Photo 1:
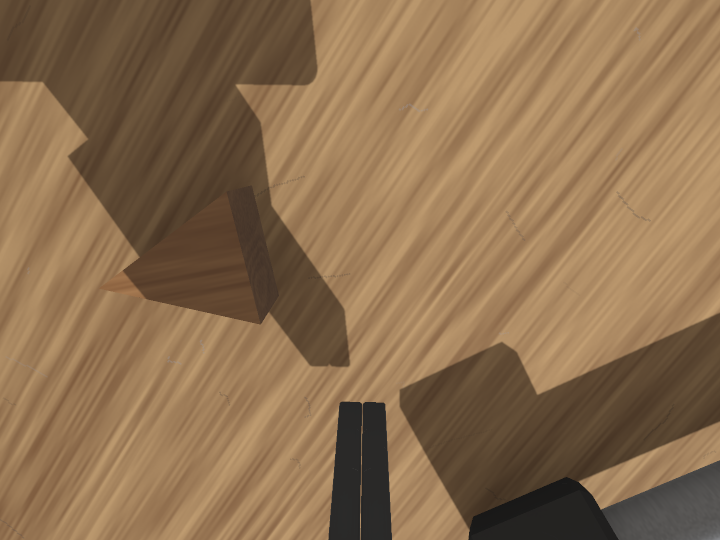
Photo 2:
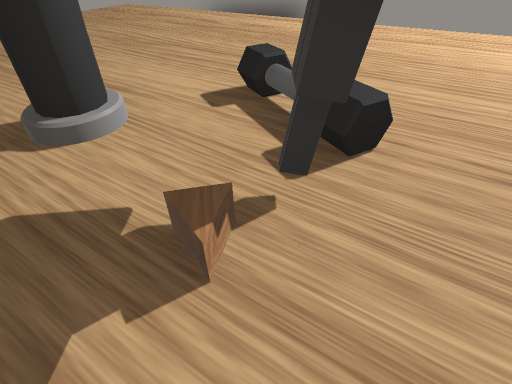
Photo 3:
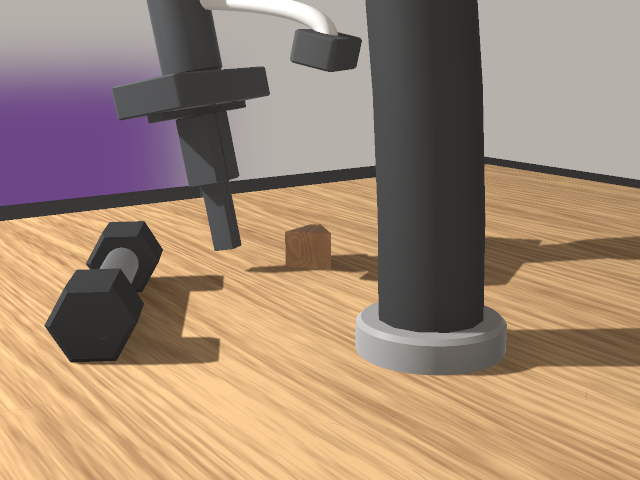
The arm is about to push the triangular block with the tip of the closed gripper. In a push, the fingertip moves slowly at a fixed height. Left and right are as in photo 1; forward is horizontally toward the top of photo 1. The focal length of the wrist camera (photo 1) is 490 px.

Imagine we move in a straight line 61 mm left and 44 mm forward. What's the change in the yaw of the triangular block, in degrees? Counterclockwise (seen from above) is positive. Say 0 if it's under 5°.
-9

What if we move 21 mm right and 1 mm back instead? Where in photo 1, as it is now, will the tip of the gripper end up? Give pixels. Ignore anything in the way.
(428, 427)

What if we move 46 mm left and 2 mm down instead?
(220, 419)
